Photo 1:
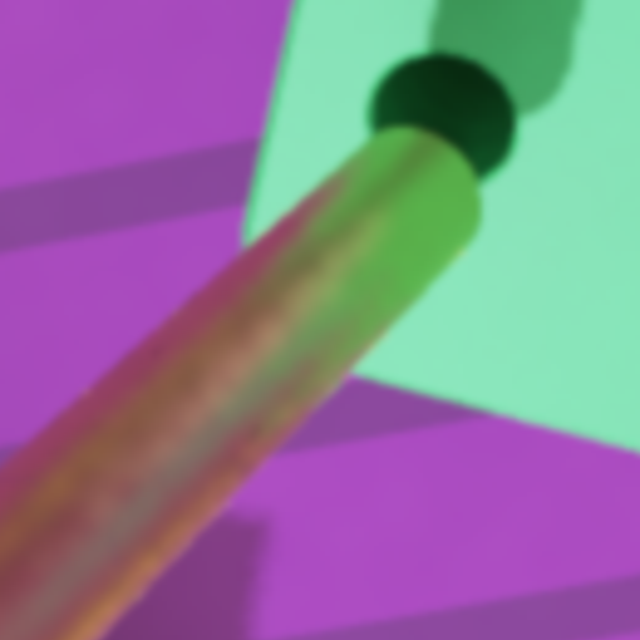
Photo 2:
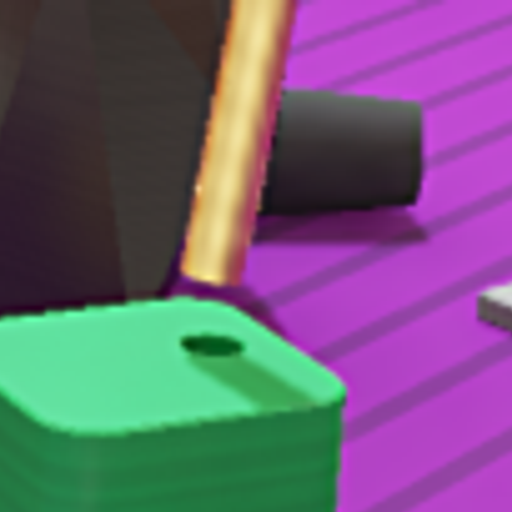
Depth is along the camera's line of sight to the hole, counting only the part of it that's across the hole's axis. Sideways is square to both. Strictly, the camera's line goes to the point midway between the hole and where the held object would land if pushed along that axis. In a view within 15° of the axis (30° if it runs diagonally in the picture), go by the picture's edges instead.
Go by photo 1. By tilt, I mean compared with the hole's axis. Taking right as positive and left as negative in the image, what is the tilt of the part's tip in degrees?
10°
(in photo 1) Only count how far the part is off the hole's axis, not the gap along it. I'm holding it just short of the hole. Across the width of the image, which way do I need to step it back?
To the left.
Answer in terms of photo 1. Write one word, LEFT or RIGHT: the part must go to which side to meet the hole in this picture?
LEFT
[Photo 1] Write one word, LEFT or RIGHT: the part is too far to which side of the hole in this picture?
RIGHT
